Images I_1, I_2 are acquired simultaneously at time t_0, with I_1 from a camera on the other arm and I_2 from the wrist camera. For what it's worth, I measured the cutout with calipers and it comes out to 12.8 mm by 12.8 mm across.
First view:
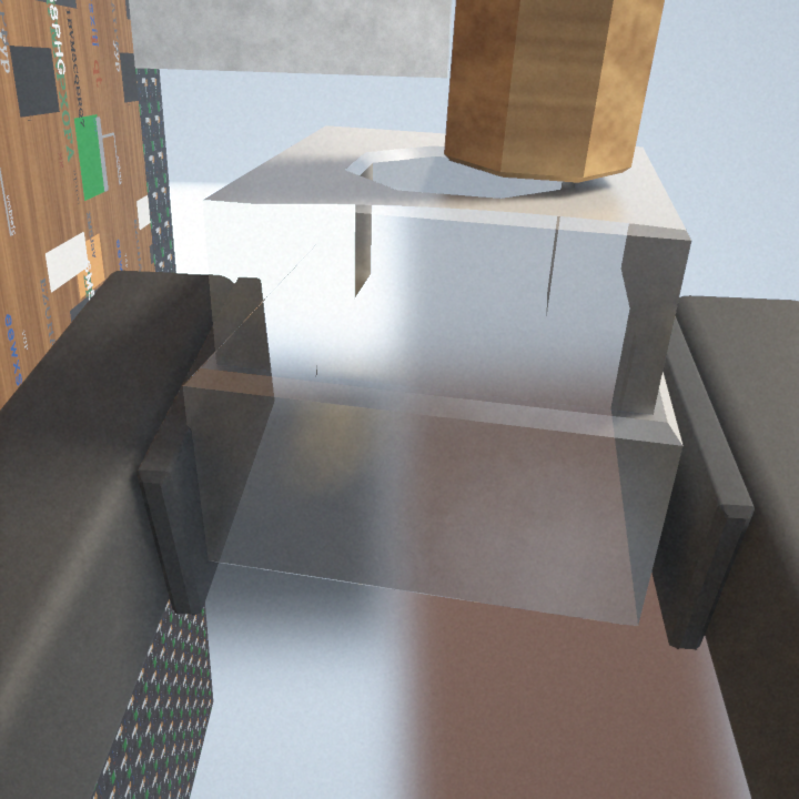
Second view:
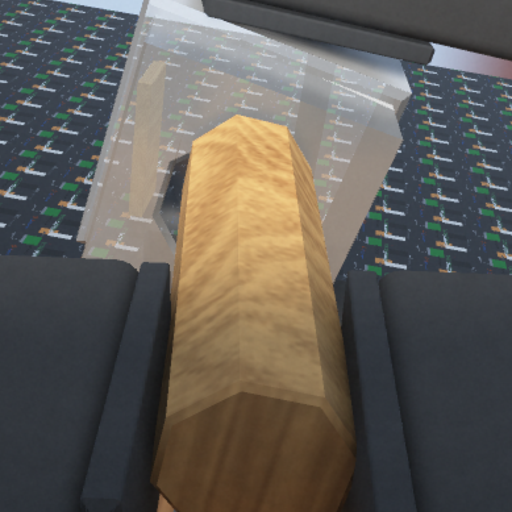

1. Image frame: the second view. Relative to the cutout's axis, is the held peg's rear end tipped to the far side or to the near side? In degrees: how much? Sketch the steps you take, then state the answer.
Tip at (246, 177)
30 mm back along its center line: (252, 350)
If it were straight, that would be at (234, 353)
The difference has a component of 4.5 px to the near side
At about 12.65 px/mm, that's 4.5 / 12.65 = 0.4 mm
Its rear end leans asin(0.4 / 30) = 1° that way, so its tip points to the far side
So: 1° to the near side

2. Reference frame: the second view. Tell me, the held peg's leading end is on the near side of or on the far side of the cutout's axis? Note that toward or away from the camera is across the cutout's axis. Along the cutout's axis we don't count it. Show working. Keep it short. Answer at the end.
The second view: tip at (246, 177), cutout at (229, 213)
The first view: tip at (533, 158), cutout at (462, 168)
Let g be the gap along the axis, d the offset away from the second view's camera, and s the offset to the right in the second view
s ≈ 1.3 mm
In the second view it looks -3.4 mm out along the axis: 0.42 g + 0.91 d - 0.02 s = -3.4
In the first view it looks 0.8 mm out along the axis: 0.98 g - 0.04 d - 0.2 s = 0.8
Solving: g = 0.9 mm, d = -4.1 mm
So: Near side

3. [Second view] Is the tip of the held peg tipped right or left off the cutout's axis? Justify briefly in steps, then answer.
Tip at (246, 177)
30 mm back along its center line: (252, 350)
If it were straight, that would be at (234, 353)
The difference has a component of 17.5 px right
At about 15.03 px/mm, that's 17.5 / 15.03 = 1.2 mm
Its rear end leans asin(1.2 / 30) = 2° that way, so its tip points left
So: Left
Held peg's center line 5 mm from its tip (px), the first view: (545, 71)
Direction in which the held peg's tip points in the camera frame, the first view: [-0.05, 0.86, 0.51]
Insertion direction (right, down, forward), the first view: [-0.03, 0.88, 0.48]
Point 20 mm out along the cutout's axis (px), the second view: (219, 320)
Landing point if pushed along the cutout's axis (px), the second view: (246, 173)
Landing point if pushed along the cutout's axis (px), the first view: (531, 174)
